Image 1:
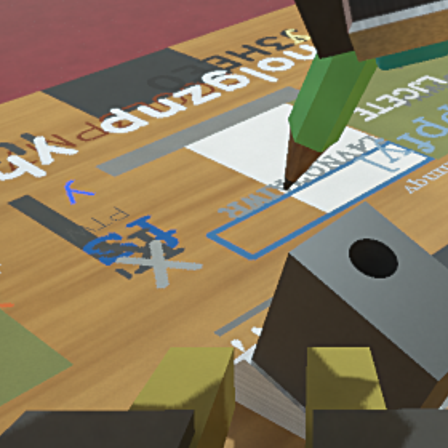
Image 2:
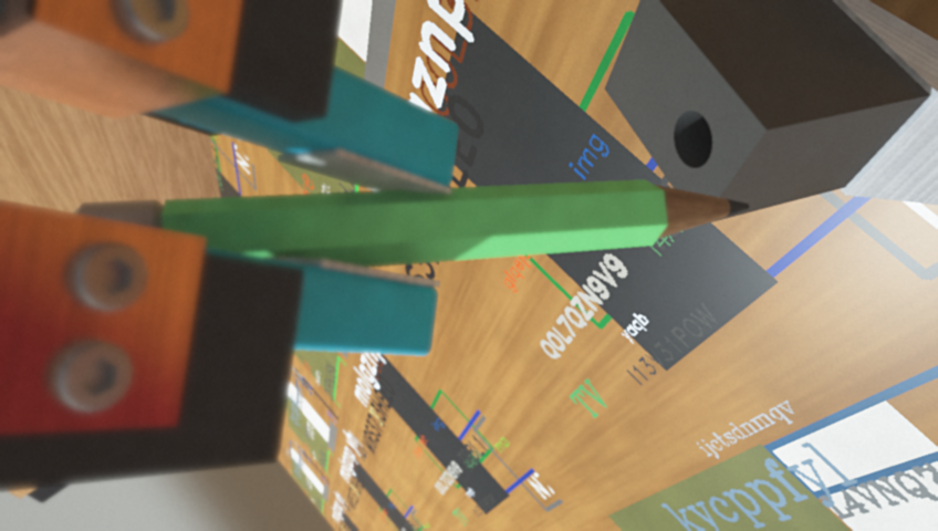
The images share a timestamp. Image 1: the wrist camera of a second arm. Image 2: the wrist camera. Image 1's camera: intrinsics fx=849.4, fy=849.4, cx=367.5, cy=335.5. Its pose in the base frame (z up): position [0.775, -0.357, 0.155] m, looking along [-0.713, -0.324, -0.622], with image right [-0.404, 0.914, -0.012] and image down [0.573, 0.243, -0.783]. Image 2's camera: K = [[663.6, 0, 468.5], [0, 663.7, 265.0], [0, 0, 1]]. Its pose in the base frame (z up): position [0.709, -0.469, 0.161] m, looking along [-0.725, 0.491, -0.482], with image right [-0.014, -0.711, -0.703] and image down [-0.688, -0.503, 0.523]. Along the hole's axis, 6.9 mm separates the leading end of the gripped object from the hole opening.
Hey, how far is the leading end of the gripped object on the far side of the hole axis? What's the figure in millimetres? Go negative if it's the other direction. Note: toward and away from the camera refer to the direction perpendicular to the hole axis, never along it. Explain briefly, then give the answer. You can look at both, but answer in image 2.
Image 2: leading end at (747, 206), hole at (692, 139)
Image 1: leading end at (285, 188), hole at (373, 258)
Let g be the gap along the axis, d the offset away from image 2's camera, and s the offset downward in image 2
s ≈ 14.5 mm
In image 2 it looks -7.0 mm out along the axis: 0.78 g + 0.63 d - 0.04 s = -7.0
In image 1 it looks -23.8 mm across the axis (right is positive): 0.81 d - 0.59 s = -23.8
Solving: g = 7.0 mm, d = -18.8 mm
=> -18.8
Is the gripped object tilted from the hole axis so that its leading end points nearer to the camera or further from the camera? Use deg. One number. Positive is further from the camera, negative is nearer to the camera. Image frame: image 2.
-1
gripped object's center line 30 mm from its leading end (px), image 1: (329, 95)
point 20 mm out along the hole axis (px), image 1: (403, 195)
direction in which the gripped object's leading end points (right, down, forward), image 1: [-0.36, 0.45, 0.82]
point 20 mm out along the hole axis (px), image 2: (608, 157)
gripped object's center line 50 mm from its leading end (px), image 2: (475, 222)
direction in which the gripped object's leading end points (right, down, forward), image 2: [0.95, -0.08, 0.31]
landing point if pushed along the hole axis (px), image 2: (777, 198)
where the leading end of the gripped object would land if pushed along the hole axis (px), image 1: (278, 210)
